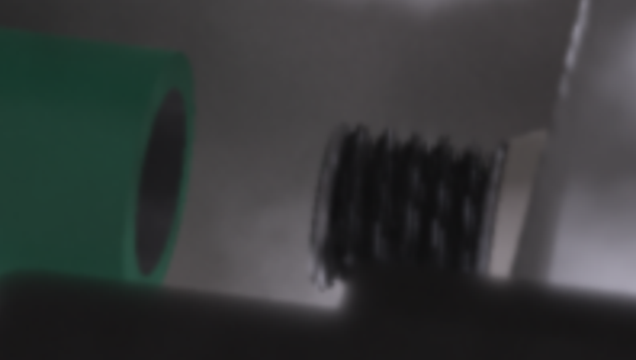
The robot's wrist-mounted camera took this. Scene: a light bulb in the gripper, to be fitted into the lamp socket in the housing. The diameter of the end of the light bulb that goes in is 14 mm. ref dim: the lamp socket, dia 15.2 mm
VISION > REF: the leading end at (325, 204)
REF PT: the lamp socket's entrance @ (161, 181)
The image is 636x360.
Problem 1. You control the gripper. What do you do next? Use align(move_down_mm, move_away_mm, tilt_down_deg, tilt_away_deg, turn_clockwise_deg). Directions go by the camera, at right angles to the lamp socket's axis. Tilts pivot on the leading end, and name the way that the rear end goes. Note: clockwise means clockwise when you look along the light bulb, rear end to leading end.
align(-0.1, 0.2, 0, 0, 0)
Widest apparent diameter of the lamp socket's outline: 192 px
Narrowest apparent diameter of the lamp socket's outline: 42 px
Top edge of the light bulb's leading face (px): (338, 121)
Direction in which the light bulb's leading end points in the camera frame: [-0.99, -0.13, -0.03]
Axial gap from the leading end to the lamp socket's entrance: 13.2 mm
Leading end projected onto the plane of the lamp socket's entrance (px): (160, 182)
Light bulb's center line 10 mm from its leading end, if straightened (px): (450, 220)
